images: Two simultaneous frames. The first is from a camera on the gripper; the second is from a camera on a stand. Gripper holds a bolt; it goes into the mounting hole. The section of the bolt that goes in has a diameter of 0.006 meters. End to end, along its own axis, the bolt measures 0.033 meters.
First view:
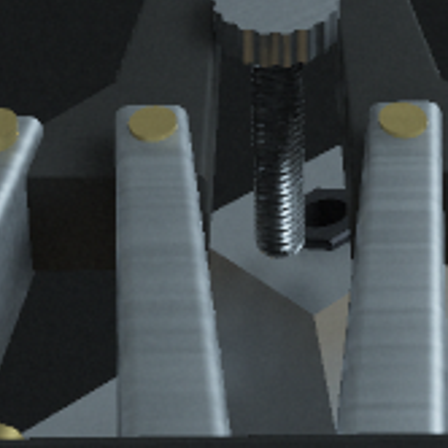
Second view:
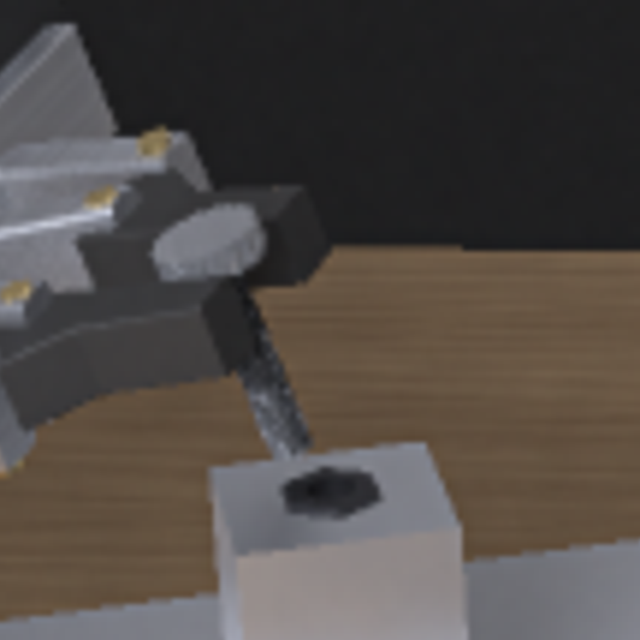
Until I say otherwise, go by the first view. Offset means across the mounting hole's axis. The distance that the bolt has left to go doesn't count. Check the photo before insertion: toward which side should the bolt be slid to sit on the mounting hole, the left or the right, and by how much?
The right, 5.9 mm
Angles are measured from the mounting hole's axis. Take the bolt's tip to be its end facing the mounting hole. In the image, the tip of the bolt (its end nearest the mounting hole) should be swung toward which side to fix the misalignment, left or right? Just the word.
right
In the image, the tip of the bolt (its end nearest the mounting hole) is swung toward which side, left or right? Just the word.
left
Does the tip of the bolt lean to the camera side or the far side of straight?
It leans to the far side, by 14°.
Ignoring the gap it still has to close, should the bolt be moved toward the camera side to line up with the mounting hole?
No
